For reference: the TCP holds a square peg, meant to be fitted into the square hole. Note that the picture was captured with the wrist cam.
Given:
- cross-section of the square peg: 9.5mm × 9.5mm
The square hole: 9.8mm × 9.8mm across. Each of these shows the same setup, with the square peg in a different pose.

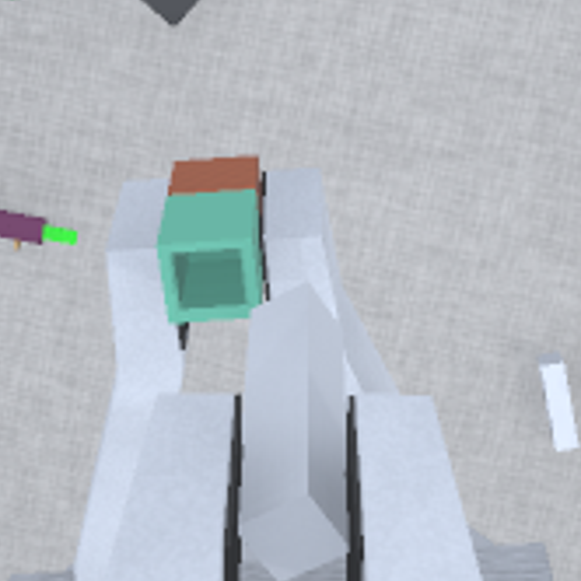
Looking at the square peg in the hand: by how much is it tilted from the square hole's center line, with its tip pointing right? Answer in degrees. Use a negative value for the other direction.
0

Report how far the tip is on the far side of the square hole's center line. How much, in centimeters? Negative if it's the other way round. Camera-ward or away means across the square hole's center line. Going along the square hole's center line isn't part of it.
+0.25

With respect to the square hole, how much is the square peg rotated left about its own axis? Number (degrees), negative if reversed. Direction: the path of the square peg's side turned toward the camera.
+26

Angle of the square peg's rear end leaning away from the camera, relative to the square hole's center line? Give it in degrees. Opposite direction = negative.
-1

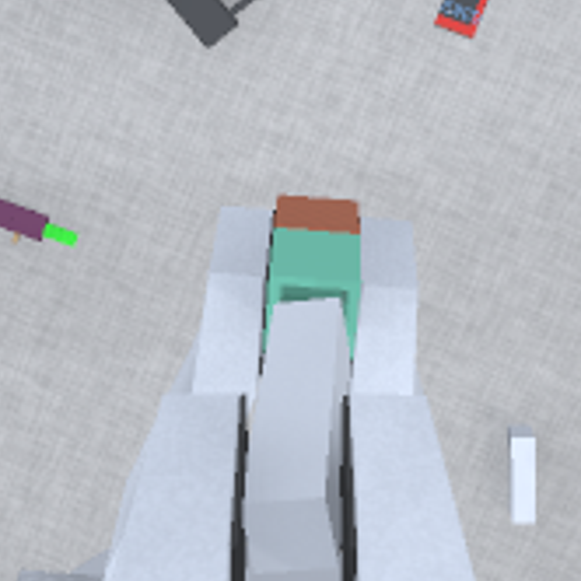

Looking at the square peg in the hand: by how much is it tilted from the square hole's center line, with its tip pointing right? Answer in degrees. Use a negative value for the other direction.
+3

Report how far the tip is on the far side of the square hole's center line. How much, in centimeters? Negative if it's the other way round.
-0.38

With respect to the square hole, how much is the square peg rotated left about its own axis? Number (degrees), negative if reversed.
+14

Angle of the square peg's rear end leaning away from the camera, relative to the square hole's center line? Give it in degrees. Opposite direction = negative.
-2

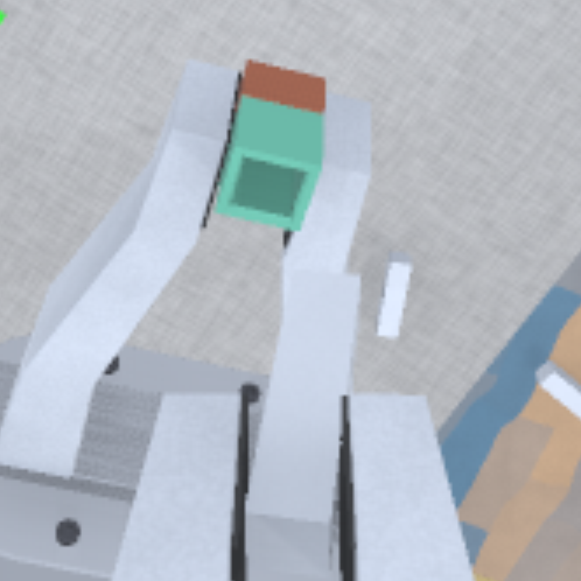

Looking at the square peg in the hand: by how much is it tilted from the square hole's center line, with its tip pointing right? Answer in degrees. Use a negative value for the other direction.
+5

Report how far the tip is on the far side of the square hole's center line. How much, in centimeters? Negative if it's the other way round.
+0.31

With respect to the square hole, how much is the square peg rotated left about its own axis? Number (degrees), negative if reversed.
+14

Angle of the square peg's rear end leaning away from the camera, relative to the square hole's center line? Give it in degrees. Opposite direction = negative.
-1

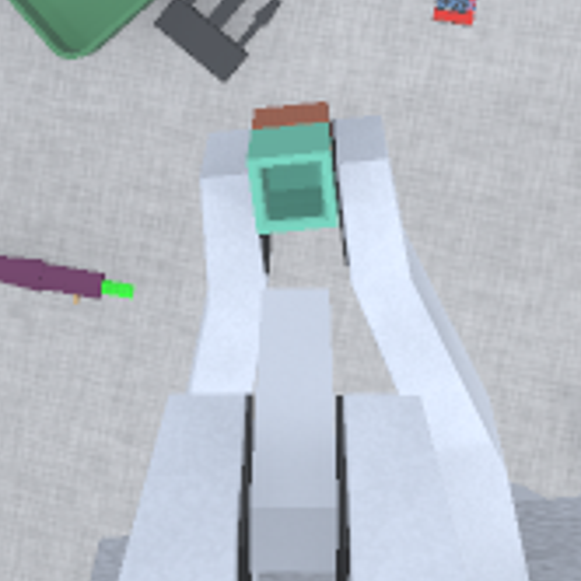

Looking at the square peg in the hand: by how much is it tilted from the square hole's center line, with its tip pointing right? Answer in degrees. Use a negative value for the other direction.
-1

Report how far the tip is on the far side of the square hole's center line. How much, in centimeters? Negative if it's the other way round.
+0.52

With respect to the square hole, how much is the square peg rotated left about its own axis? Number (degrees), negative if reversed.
-7

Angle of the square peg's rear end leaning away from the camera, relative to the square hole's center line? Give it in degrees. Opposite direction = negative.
+7

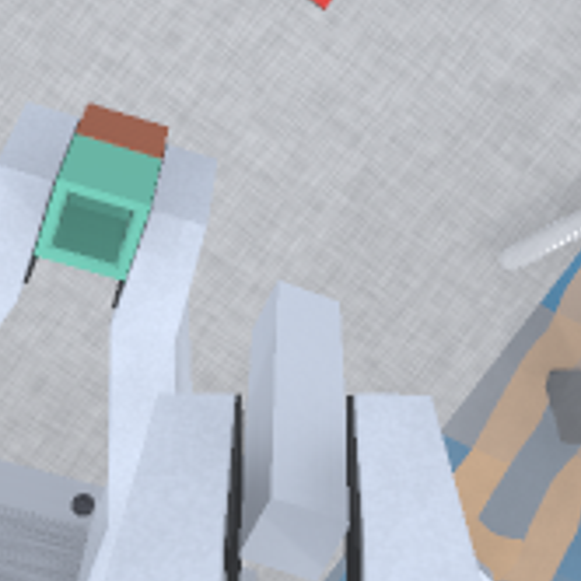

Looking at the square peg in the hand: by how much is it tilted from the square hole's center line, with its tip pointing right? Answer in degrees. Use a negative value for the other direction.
0

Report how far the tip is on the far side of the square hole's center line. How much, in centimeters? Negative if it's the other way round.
+0.50

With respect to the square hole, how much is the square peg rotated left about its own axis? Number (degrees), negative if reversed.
-4

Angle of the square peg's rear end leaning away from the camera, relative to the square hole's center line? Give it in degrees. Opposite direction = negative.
0

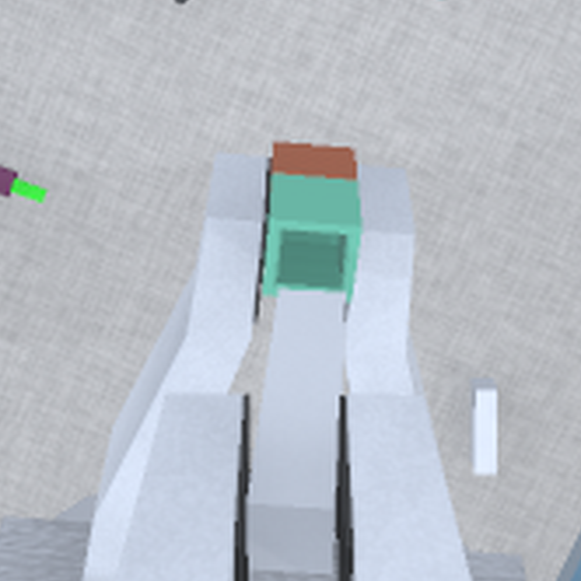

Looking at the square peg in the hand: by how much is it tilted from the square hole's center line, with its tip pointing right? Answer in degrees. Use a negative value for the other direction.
+4

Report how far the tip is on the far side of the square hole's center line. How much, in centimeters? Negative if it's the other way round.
+0.20

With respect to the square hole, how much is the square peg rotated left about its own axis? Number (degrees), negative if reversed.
+5

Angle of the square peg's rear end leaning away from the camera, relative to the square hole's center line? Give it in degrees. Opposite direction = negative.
-1

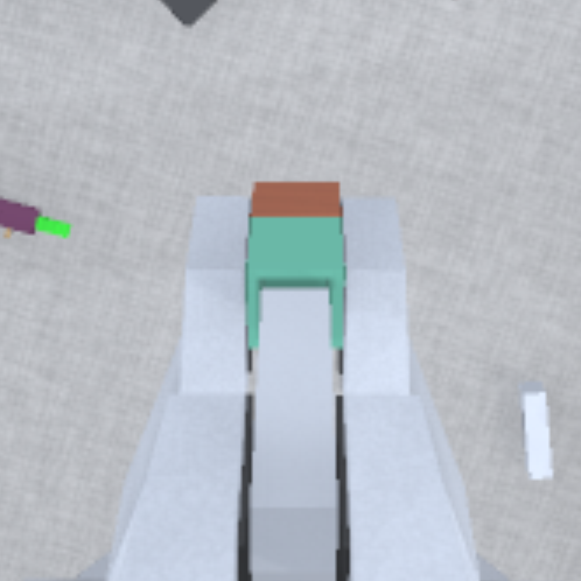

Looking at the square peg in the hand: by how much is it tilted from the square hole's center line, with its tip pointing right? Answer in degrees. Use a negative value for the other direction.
0

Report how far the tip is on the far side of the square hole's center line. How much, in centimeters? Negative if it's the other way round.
0.00

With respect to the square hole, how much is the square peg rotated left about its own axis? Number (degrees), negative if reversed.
0

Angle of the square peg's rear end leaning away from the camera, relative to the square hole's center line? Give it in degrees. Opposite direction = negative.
0

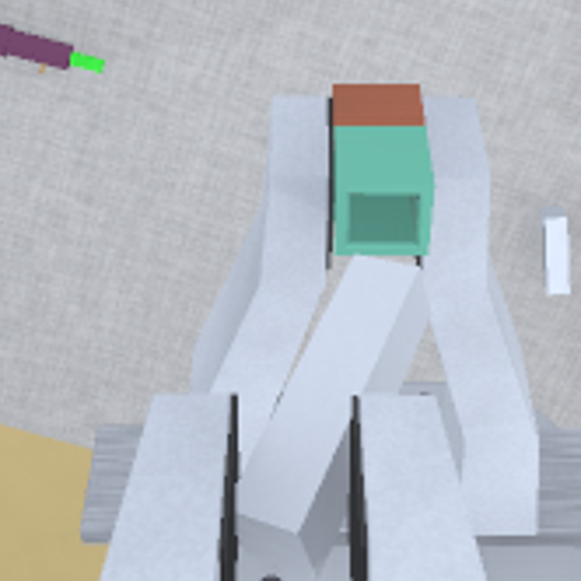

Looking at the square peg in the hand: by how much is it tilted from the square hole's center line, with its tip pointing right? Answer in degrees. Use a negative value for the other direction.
+26

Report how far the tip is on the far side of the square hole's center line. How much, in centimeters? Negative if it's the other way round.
+0.21

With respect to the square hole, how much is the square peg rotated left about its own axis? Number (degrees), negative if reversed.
+14

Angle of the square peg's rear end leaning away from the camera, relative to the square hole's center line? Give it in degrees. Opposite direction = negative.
+5
